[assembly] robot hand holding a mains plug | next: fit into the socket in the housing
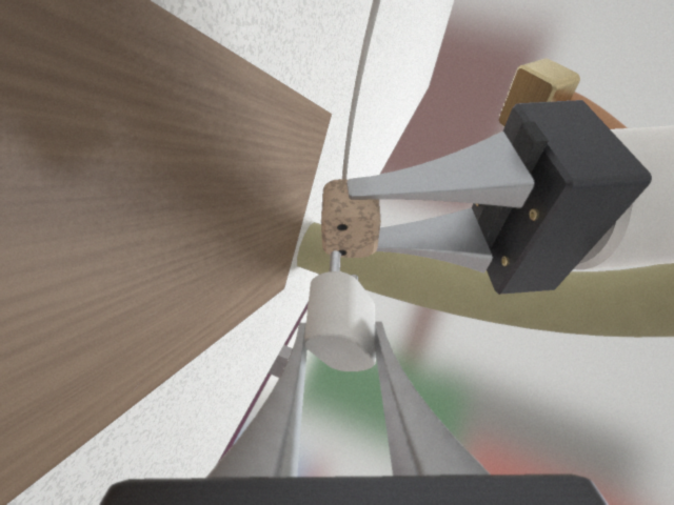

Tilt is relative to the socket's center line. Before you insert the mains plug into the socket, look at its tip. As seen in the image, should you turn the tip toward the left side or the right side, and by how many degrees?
The left side, 1.7 degrees

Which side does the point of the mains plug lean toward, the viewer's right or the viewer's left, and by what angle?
The viewer's right, 1.7°

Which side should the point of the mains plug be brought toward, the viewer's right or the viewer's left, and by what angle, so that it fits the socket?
The viewer's left, 1.7°

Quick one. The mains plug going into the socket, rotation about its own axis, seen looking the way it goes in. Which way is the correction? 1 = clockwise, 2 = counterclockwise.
1

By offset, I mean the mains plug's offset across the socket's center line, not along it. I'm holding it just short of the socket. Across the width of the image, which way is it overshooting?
To the right.

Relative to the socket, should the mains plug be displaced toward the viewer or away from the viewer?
Away from the viewer

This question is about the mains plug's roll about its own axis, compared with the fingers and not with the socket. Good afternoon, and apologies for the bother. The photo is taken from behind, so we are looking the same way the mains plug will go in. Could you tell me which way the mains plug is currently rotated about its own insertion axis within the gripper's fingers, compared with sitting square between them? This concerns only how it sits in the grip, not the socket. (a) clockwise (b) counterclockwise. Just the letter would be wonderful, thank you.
b

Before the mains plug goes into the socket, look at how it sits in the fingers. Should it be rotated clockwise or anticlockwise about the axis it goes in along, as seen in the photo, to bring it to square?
It should be rotated clockwise.

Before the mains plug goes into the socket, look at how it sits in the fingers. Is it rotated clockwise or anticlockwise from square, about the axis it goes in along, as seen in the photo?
It's rotated anticlockwise from square.
